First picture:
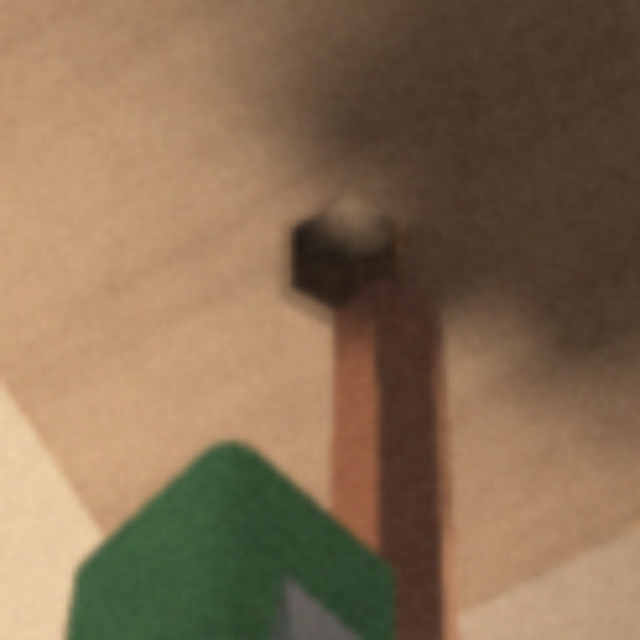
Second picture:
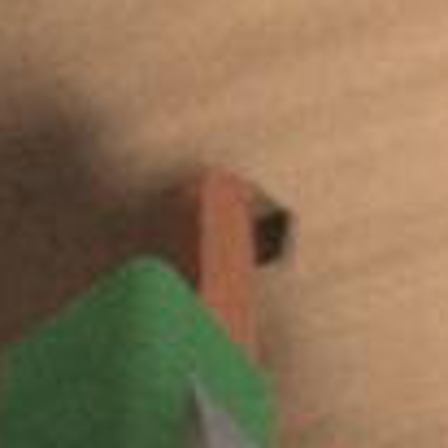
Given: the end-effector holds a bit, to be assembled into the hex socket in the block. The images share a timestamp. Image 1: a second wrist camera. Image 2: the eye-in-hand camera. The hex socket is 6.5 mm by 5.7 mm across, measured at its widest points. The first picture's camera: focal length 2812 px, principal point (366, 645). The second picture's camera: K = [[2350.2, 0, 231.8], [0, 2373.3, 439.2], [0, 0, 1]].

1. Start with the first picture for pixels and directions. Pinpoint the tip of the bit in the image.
(389, 325)
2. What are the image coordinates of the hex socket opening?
(348, 263)
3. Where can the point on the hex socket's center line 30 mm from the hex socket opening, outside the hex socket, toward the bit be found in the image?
(385, 556)
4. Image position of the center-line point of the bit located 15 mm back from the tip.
(391, 475)
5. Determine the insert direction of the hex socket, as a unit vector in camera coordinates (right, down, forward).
[-0.06, -0.52, 0.85]
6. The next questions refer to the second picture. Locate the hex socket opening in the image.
(239, 235)
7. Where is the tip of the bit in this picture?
(210, 203)
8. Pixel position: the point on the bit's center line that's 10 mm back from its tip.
(209, 286)
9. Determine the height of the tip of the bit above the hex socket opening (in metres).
0.0014
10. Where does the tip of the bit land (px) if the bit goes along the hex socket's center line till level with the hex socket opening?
(212, 192)
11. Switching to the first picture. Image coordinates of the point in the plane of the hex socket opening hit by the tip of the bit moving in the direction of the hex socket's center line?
(387, 313)
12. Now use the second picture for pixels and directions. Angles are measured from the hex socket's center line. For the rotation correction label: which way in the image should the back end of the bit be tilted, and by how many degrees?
Left, 3°
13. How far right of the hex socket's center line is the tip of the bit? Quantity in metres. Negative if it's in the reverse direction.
-0.0020
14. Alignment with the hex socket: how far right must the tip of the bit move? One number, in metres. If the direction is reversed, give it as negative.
0.0020
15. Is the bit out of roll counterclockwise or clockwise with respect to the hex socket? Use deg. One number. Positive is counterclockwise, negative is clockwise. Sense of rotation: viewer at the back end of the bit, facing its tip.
17
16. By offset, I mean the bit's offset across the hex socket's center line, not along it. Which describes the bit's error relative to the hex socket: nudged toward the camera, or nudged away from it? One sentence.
It's nudged toward the camera.
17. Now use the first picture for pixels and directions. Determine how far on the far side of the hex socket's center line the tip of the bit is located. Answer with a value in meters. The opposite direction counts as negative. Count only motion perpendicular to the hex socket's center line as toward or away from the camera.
0.0030
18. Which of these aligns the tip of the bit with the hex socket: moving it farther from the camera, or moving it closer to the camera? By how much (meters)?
0.0030 m closer
